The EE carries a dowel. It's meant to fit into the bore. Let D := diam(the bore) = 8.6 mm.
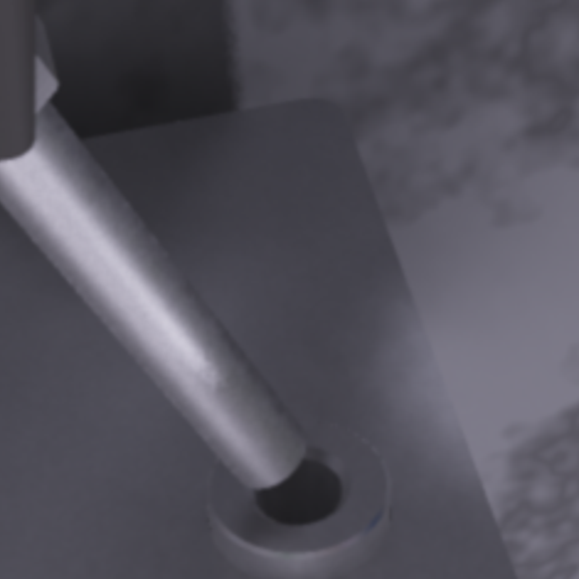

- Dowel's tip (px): (274, 458)
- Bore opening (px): (298, 485)
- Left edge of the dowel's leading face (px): (247, 469)
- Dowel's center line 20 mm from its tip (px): (165, 324)
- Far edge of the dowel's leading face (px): (272, 434)
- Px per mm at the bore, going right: 10.4
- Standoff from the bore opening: 4.8 mm
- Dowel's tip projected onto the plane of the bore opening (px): (277, 494)
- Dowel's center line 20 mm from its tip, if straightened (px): (260, 290)
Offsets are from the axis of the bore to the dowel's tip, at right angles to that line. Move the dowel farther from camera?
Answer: Yes
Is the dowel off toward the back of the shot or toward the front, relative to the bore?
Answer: Toward the front
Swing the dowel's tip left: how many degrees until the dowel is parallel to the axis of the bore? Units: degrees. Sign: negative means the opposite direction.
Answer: 24.7
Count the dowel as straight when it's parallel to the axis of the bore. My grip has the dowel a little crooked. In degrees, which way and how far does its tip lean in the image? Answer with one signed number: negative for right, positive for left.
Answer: -24.7°
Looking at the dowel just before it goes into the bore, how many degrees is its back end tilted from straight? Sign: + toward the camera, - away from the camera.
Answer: +3.5°
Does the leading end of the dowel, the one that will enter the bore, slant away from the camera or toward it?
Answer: away
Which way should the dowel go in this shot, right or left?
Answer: It should go right.
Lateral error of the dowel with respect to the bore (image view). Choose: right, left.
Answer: Left
